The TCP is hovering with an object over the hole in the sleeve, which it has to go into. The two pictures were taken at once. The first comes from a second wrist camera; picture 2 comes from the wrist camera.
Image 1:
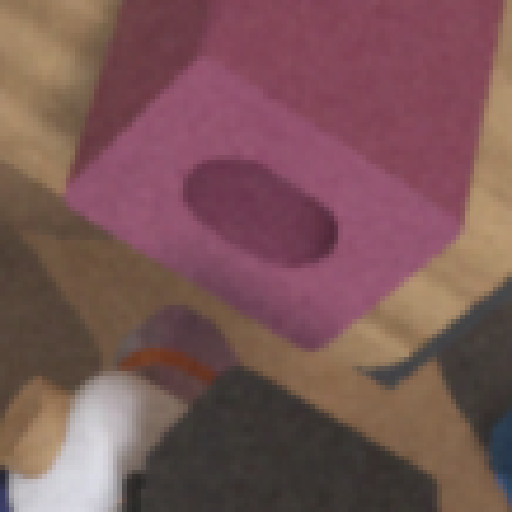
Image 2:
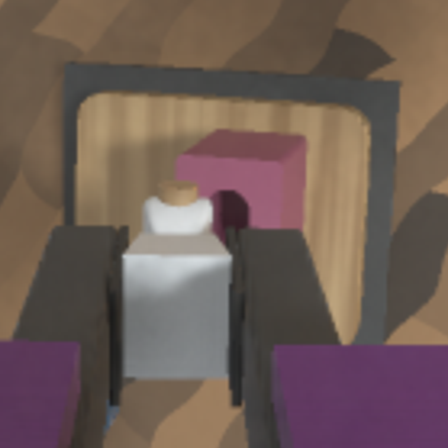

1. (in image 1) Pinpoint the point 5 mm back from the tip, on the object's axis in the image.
[184, 374]
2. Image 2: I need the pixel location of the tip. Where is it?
[177, 228]
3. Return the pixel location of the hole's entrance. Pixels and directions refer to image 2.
[227, 222]
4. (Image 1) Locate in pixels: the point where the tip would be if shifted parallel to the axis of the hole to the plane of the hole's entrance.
[204, 264]
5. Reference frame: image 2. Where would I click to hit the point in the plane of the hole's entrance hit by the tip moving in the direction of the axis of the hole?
[186, 219]
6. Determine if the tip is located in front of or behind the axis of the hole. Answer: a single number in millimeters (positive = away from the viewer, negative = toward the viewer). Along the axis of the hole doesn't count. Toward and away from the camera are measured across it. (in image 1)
6.3
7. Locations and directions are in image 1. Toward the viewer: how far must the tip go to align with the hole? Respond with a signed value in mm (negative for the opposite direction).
6.3
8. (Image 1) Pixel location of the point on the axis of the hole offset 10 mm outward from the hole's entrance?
[233, 321]
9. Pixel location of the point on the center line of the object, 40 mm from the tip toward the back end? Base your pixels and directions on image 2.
[176, 308]
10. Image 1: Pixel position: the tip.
[187, 329]
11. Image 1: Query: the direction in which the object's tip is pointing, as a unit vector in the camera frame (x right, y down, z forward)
[0.00, -0.67, 0.74]
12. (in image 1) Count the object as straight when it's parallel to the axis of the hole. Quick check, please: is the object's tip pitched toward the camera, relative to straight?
No
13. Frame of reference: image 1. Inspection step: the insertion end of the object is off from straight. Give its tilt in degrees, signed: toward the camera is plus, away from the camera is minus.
-13°
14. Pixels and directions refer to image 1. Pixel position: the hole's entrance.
[260, 213]
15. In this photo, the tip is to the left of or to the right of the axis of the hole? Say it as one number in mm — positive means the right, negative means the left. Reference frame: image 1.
-2.9
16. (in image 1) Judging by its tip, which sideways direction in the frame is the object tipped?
Left
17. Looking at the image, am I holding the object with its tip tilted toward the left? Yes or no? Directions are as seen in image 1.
Yes
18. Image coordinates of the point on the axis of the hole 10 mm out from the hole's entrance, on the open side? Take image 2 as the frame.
[213, 237]
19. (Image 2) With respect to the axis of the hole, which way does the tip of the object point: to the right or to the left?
left
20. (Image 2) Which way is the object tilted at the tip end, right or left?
Left
